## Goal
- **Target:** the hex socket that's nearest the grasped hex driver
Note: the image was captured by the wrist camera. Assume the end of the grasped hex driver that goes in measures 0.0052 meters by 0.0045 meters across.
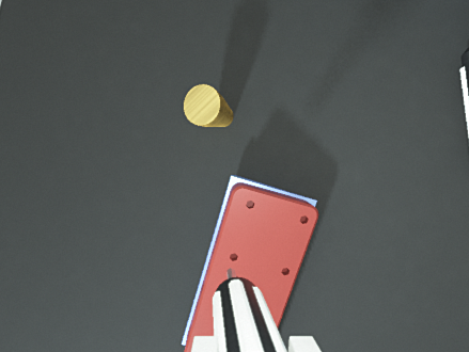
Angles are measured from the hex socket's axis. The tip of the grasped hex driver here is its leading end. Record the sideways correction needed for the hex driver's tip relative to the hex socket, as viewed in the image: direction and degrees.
Right, 2°

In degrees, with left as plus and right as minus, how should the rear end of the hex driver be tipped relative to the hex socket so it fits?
+2°

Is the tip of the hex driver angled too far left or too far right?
Too far left

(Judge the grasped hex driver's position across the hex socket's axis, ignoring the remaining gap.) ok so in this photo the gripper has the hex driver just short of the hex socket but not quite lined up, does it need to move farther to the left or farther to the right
farther to the right

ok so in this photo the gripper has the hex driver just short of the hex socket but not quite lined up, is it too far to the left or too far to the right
too far to the left

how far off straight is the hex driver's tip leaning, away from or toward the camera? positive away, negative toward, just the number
+3°

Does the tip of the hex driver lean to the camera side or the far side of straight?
It leans to the far side, by 3°.

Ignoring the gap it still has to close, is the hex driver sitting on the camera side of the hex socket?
Yes

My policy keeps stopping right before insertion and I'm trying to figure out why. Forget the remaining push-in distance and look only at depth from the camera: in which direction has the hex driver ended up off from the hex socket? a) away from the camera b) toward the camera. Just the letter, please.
b
